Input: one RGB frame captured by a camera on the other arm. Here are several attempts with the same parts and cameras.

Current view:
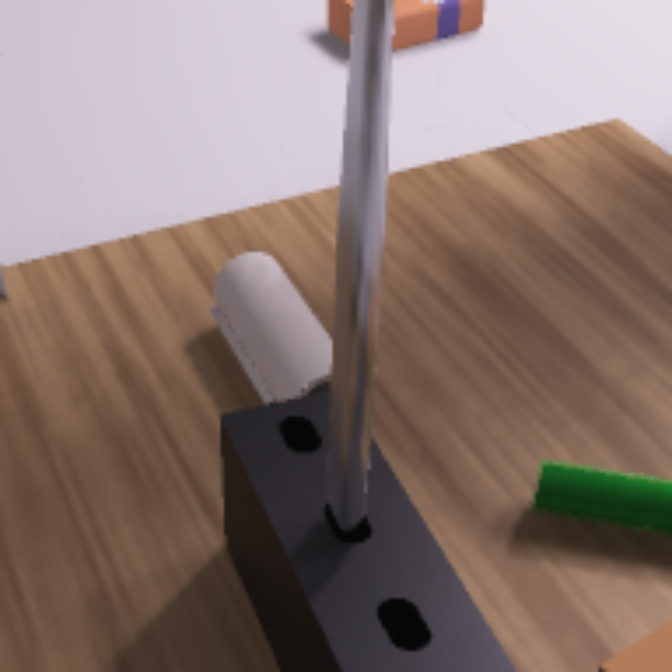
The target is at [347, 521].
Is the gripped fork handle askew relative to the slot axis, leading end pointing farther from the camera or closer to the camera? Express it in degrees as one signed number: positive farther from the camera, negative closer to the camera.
0

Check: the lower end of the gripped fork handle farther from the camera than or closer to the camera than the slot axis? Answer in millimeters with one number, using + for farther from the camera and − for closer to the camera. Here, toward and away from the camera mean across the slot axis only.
-0.2

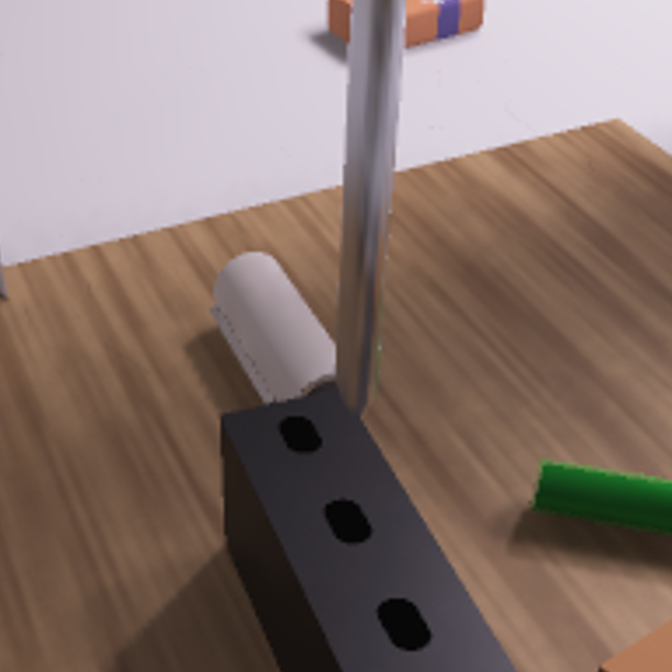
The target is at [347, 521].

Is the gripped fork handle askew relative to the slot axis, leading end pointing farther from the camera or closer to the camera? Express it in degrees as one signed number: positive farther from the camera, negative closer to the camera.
0

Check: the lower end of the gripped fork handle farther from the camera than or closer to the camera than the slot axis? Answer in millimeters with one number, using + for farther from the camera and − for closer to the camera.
0.0

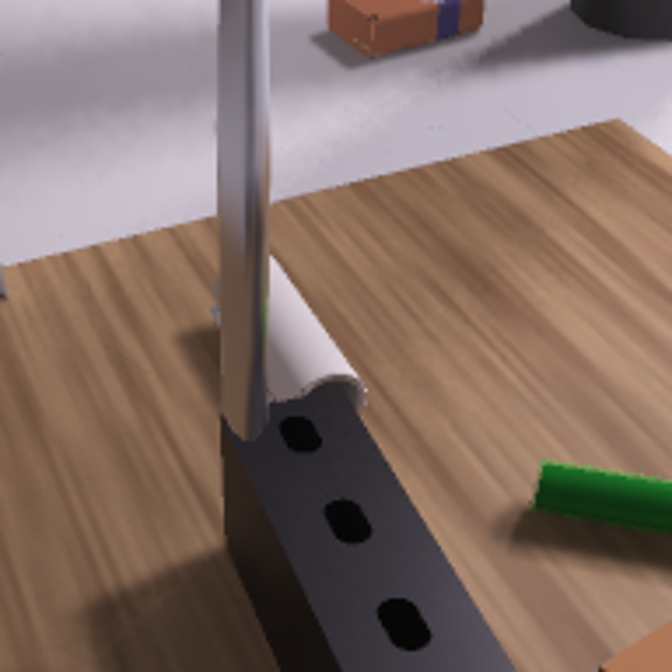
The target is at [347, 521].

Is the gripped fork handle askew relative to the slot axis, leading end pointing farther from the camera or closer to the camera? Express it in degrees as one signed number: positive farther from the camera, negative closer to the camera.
+3

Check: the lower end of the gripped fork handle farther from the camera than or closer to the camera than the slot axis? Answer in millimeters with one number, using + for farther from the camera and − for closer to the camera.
+15.3

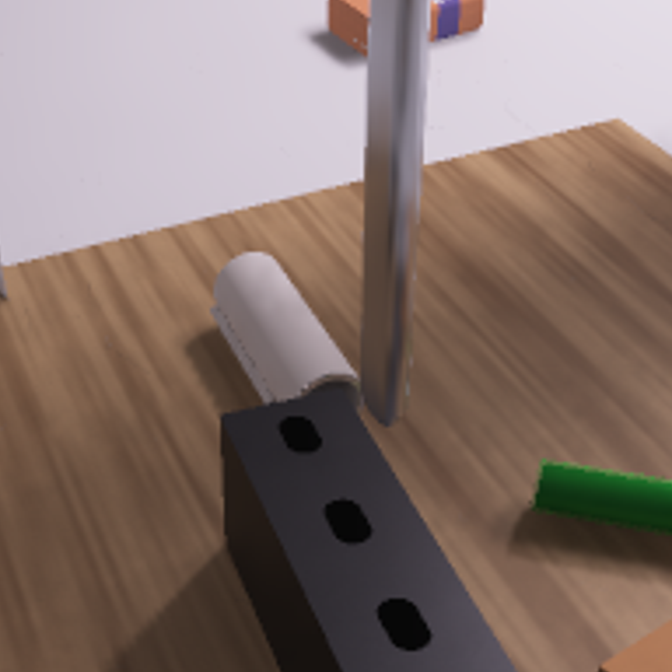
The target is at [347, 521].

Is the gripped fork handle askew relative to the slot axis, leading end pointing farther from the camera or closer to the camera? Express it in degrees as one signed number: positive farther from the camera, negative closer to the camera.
+3

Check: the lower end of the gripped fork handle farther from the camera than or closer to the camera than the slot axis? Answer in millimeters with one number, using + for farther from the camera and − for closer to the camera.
-0.3

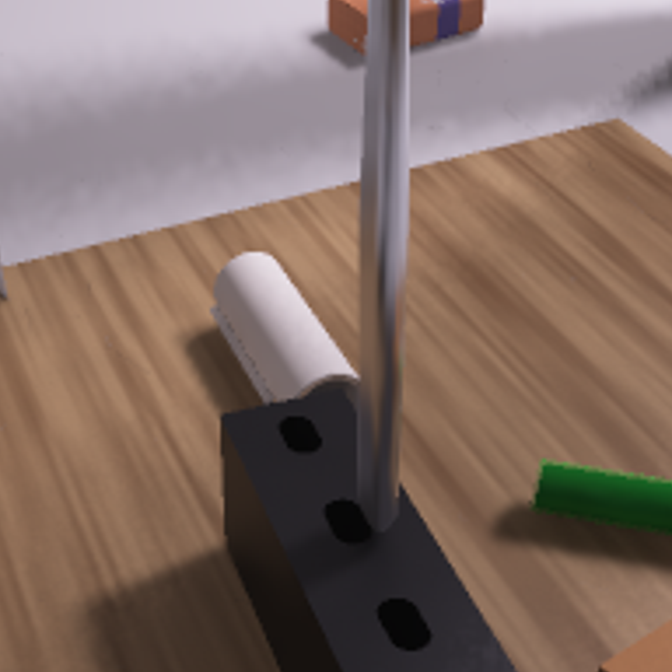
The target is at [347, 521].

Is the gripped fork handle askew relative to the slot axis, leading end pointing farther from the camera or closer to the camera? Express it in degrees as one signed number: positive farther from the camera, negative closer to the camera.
-1

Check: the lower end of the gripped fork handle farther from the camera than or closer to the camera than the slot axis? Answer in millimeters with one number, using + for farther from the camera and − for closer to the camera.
-1.6

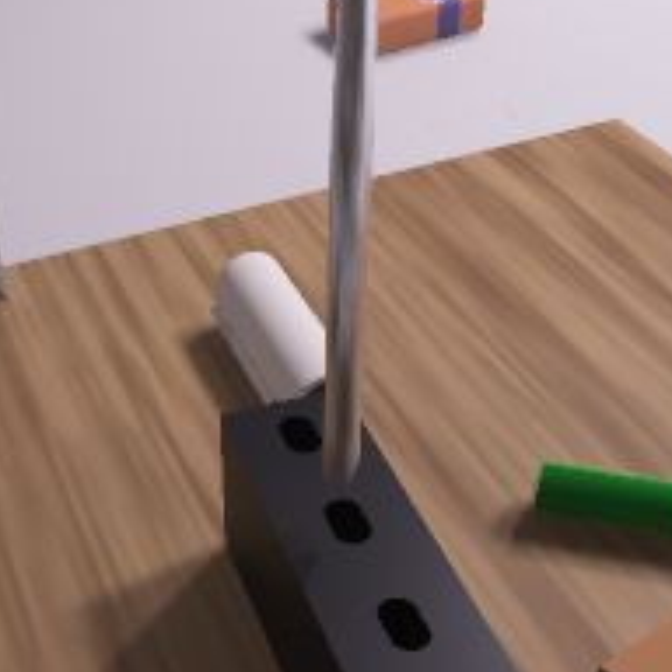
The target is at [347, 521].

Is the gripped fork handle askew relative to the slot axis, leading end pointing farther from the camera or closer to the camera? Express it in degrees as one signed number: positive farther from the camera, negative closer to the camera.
-6

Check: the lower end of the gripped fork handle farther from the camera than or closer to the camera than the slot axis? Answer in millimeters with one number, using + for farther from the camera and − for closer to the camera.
-0.7

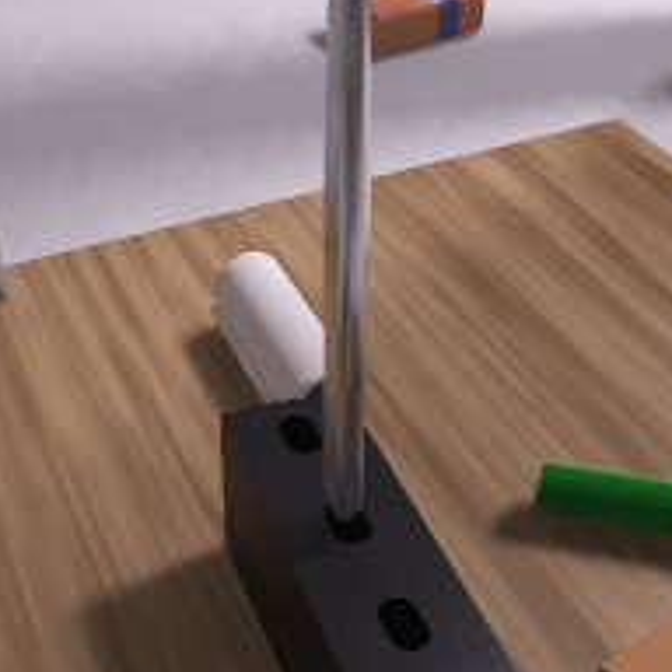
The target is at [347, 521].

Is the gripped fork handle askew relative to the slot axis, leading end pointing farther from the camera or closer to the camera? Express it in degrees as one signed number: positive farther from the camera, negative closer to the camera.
-6

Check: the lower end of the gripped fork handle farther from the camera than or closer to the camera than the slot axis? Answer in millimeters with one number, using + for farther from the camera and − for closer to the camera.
-0.4

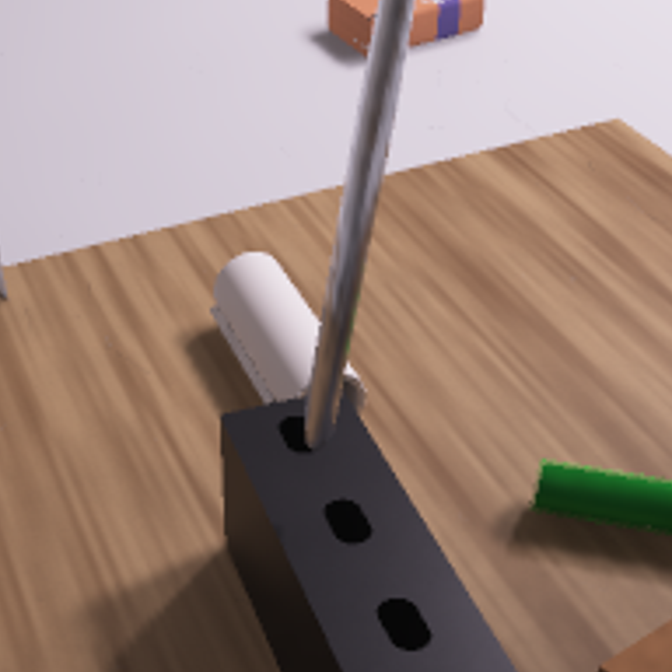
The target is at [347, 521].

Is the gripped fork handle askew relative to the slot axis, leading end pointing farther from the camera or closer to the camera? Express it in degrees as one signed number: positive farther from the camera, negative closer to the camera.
-6

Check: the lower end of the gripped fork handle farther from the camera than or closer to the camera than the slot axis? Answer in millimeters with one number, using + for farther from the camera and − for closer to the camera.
+8.1
